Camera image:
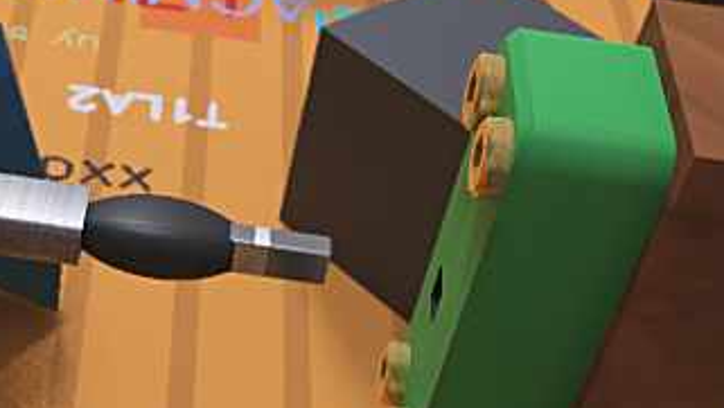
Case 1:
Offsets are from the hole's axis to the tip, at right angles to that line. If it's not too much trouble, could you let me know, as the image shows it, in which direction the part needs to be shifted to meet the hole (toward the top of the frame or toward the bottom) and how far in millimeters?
Toward the bottom of the frame, 1.5 mm
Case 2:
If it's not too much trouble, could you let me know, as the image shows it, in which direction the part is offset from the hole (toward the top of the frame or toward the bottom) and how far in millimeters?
Toward the top of the frame, 1.5 mm
